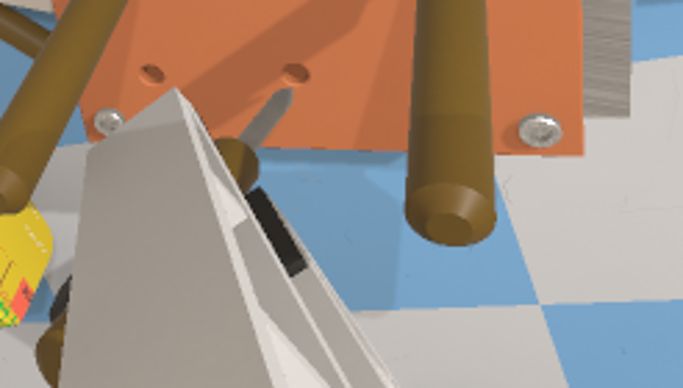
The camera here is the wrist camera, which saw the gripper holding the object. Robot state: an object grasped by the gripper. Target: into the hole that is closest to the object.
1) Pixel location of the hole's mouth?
[295, 75]
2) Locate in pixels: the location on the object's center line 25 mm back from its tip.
[241, 151]
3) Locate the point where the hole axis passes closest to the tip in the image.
[292, 86]
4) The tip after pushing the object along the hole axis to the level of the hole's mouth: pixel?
[293, 77]
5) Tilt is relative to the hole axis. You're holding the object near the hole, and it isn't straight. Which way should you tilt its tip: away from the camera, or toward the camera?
toward
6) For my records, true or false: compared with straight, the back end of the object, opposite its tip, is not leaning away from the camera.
True
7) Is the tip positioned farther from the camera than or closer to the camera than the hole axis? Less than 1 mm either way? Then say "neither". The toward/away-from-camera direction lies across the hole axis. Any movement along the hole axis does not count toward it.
neither
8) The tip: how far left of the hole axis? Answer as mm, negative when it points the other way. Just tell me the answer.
0
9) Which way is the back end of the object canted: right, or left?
It's canted left.
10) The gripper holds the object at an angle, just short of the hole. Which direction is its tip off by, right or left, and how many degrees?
Right, 11 degrees
